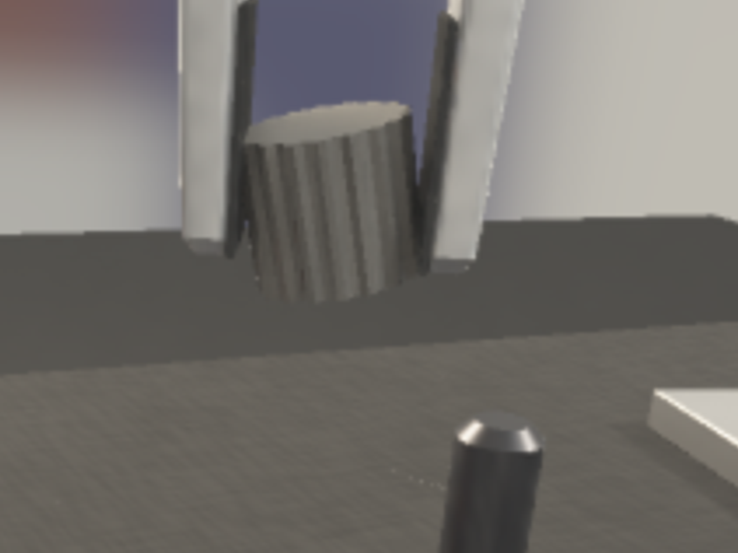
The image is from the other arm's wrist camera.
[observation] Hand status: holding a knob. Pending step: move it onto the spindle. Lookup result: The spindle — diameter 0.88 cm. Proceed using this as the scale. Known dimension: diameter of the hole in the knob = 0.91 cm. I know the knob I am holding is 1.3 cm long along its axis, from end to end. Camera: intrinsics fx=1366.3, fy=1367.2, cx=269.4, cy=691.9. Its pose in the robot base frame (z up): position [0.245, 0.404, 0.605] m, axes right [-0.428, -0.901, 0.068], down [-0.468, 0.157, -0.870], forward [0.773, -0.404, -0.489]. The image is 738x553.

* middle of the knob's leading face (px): [341, 275]
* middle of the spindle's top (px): [502, 420]
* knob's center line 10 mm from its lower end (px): [326, 161]
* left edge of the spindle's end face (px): [473, 417]
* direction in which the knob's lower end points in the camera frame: [0.16, 0.83, 0.53]
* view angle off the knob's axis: 74°
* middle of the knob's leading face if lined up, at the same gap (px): [523, 286]
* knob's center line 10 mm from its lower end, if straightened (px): [352, 159]
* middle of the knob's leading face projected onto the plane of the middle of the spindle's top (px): [329, 410]

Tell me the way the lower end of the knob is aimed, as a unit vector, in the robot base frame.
[-0.05, -0.23, -0.97]

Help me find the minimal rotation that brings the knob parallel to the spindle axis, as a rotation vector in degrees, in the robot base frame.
[13, -3, 0]

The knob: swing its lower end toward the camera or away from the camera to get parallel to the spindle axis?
toward

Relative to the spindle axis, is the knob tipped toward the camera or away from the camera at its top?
toward

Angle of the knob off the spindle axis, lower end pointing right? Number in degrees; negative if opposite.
12

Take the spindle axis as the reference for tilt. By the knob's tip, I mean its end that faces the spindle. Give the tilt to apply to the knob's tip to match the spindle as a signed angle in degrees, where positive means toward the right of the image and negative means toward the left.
-12°

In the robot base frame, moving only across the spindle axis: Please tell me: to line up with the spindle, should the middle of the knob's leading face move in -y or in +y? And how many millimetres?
-y, 15.4 mm
